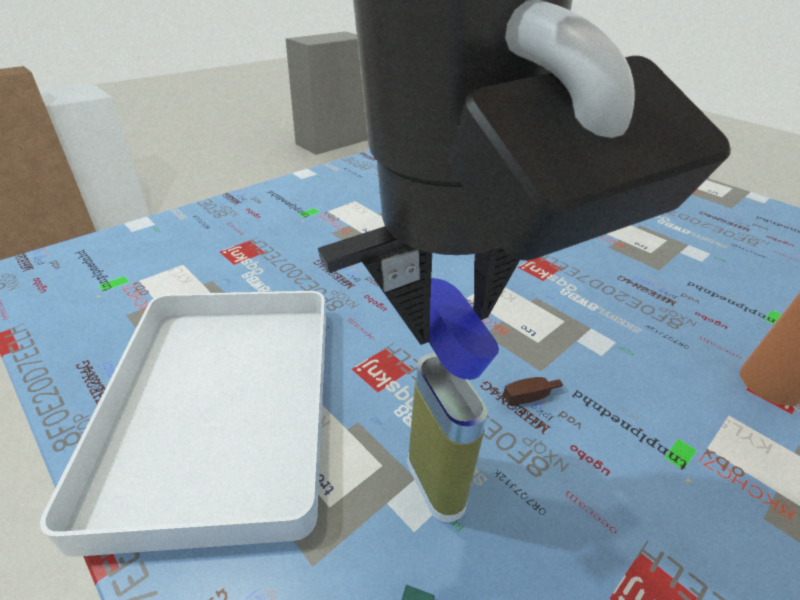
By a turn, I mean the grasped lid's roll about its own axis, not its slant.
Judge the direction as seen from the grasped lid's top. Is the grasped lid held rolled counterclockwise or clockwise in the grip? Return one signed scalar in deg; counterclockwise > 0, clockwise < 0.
-1
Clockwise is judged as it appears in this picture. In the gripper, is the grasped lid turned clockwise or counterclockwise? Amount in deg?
1 deg clockwise
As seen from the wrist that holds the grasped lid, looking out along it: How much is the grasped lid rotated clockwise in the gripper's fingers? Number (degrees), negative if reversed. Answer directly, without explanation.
1
